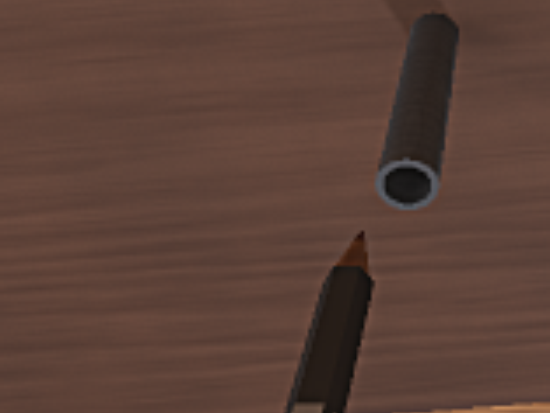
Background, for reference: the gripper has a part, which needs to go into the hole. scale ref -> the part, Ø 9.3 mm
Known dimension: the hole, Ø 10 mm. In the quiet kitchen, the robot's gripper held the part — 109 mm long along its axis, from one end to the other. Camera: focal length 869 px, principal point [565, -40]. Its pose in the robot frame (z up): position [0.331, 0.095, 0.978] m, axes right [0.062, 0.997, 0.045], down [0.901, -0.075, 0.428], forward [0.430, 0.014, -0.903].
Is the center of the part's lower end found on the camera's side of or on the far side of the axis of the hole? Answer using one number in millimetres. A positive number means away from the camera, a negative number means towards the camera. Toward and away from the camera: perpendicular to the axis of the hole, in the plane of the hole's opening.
5.3
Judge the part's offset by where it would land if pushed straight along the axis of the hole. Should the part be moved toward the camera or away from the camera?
toward the camera
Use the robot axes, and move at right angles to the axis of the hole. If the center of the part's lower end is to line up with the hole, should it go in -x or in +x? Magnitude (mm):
-x, 3.0 mm
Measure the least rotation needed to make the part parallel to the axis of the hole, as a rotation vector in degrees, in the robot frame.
[-1, 0, 0]
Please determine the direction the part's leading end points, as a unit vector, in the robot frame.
[0.01, 0.02, -1.00]
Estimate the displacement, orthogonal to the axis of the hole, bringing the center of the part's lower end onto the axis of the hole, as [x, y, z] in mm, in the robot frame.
[-3.0, 8.2, 0.0]
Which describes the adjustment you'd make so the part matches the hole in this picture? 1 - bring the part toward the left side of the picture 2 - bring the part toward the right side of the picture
2
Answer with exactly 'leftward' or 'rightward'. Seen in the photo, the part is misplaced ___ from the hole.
leftward
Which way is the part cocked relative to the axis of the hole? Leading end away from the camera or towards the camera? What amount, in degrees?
0°
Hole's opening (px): [407, 185]
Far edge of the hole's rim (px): [403, 203]
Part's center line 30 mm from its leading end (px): [328, 360]
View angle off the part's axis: 43°
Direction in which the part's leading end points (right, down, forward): [-0.03, -0.42, 0.91]
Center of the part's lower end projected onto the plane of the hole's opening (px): [369, 199]
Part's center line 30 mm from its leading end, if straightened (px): [331, 361]
